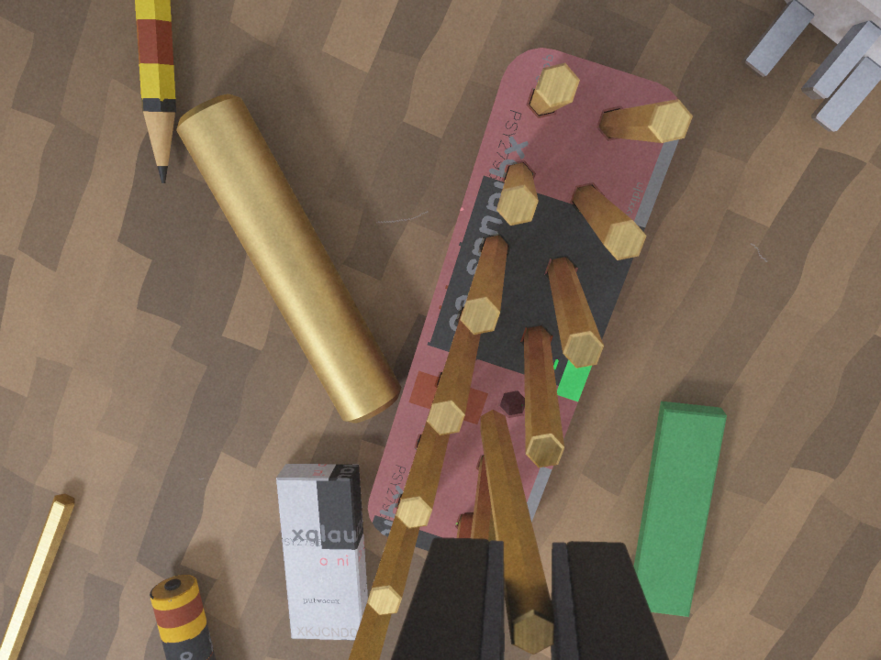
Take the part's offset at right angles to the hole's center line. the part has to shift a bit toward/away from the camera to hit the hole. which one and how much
away, 5 mm
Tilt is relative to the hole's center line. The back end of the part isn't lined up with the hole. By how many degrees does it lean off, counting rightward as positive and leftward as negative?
+5.7°
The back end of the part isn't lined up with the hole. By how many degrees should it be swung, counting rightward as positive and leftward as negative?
-5.7°
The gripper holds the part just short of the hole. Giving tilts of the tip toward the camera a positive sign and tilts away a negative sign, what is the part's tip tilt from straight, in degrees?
-1.9°
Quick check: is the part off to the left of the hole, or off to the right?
It's off to the left.
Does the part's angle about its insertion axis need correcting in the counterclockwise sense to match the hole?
No.
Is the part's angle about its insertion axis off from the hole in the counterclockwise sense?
Yes.
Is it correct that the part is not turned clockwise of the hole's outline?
Yes
